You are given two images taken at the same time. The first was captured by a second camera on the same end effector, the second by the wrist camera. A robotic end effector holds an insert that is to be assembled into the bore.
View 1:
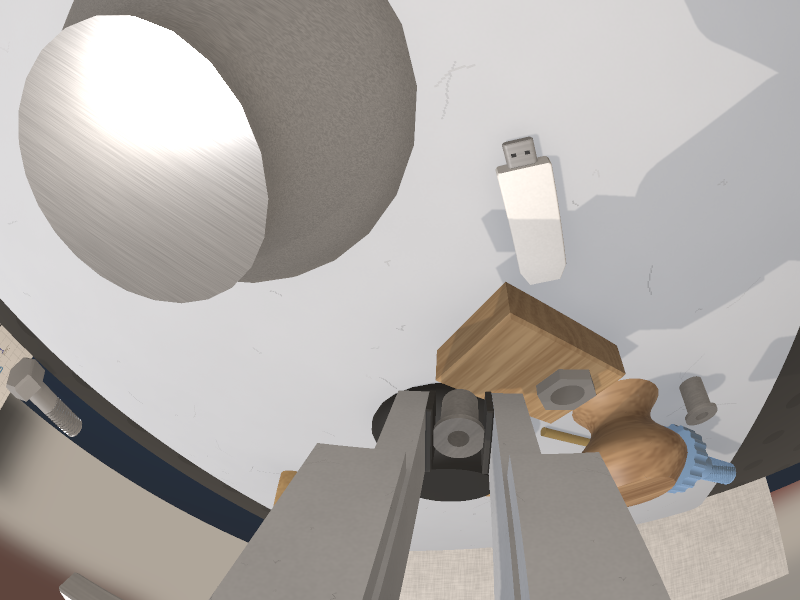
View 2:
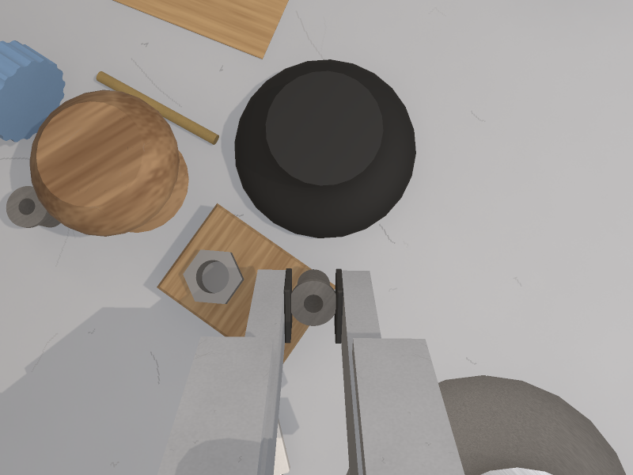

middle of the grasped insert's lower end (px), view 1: (460, 403)
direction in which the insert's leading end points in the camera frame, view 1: [0.15, -0.37, 0.92]
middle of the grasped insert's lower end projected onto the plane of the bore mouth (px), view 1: (460, 393)

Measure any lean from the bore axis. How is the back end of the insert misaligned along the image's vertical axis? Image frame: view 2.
Tilted down

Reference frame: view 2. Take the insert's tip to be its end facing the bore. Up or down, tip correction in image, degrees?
Down 21°
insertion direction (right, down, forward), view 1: [0.09, -0.69, 0.72]
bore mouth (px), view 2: (212, 276)
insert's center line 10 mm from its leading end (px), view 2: (313, 294)

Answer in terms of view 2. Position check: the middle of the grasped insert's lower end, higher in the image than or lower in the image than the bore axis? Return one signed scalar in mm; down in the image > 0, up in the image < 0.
3.3
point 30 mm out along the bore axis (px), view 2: (193, 274)

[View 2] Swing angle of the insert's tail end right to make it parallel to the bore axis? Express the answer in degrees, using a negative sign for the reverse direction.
-1
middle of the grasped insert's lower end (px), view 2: (313, 284)
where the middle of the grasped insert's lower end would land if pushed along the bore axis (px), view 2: (314, 284)
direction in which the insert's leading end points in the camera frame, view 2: [0.00, -0.27, 0.96]
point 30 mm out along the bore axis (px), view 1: (579, 469)
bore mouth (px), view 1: (567, 395)

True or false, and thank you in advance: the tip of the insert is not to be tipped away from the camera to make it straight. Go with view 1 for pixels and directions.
True

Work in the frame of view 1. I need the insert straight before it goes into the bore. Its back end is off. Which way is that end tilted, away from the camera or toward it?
Toward the camera.
